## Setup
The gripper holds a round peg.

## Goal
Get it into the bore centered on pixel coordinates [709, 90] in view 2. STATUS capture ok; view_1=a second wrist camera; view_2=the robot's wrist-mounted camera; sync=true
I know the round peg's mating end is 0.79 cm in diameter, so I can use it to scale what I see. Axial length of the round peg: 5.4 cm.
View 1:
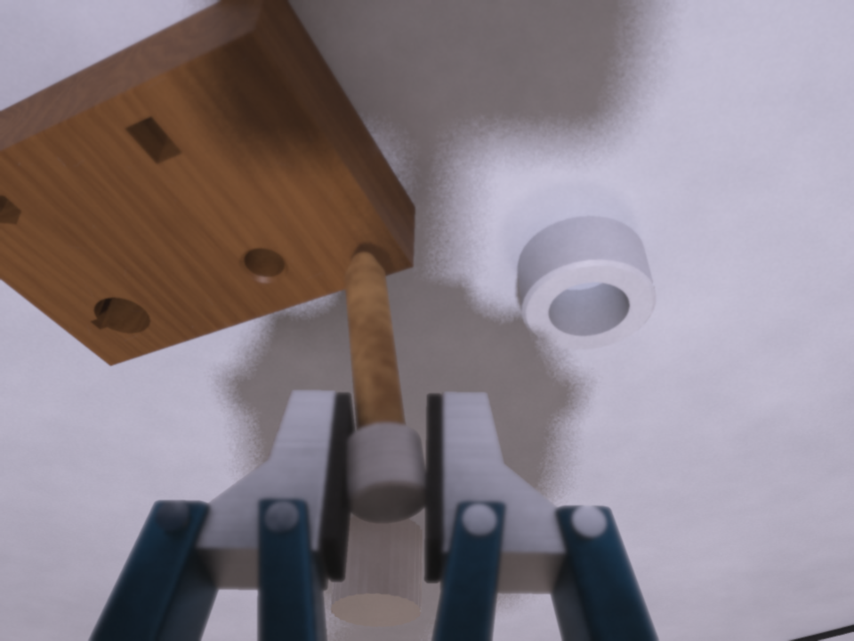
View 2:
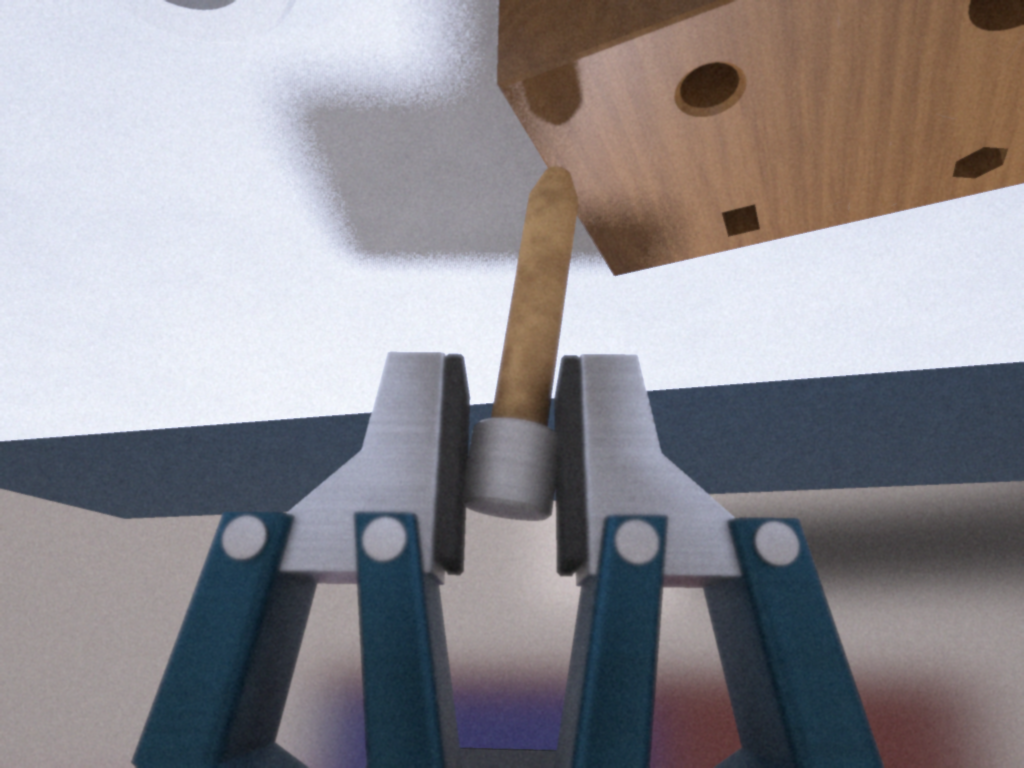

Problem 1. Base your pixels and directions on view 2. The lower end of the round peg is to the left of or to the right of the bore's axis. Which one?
left
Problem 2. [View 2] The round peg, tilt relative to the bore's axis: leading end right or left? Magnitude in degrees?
right, 8°
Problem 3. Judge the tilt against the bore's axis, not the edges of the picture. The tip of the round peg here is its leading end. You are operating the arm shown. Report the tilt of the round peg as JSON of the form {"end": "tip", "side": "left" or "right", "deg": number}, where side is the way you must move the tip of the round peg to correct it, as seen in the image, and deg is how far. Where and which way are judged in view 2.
{"end": "tip", "side": "left", "deg": 8}
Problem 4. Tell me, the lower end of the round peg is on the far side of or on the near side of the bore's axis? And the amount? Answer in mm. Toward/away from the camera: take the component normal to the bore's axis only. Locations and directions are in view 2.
far side, 5 mm
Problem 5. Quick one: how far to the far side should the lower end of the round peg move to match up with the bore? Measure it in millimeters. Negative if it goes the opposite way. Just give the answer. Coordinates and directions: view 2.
-5
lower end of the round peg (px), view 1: [363, 260]
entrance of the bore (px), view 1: [263, 265]
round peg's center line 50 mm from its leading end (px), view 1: [386, 481]
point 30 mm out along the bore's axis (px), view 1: [239, 378]
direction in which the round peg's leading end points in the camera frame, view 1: [-0.13, -0.73, 0.67]
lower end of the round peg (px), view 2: [557, 175]
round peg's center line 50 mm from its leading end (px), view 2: [510, 481]
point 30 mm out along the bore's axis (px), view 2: [733, 260]
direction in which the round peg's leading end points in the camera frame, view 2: [0.15, -0.92, 0.35]
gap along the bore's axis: 8 mm
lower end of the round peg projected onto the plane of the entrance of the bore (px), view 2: [556, 136]
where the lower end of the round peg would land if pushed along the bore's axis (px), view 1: [365, 233]
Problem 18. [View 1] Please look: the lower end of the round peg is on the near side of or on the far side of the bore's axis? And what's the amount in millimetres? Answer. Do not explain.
near side, 14 mm
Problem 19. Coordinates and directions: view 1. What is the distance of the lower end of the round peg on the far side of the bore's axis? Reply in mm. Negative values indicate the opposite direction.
-14
